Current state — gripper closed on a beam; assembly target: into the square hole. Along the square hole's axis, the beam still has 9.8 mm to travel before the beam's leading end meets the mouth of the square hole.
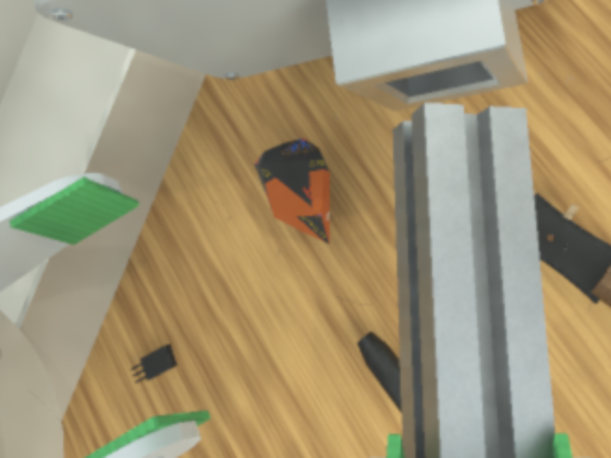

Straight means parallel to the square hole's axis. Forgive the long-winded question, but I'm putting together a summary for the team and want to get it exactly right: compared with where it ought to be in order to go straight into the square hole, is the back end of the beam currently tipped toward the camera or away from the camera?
Toward
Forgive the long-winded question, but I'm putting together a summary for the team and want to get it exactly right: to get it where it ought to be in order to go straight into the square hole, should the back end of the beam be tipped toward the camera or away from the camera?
Away
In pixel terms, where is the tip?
[455, 119]
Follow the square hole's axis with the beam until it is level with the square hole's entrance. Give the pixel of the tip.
[447, 71]
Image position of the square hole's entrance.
[440, 84]
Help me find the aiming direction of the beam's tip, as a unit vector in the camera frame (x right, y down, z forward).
[-0.03, -0.97, 0.25]
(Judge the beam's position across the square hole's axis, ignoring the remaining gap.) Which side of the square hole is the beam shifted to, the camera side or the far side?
The camera side, 9.2 mm.
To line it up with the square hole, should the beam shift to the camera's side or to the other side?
the other side
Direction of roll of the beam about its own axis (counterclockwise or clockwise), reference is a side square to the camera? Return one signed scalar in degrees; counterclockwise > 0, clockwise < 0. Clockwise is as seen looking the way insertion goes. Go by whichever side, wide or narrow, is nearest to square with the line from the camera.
-23.2
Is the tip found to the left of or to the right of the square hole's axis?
Right
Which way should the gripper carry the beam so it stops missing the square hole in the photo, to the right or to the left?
It should carry it to the left.
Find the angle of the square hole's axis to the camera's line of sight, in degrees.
75.9
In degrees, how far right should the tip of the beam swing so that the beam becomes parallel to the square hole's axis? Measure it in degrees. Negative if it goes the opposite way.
-5.5
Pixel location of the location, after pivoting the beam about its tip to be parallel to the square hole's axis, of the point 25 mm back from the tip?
[475, 247]
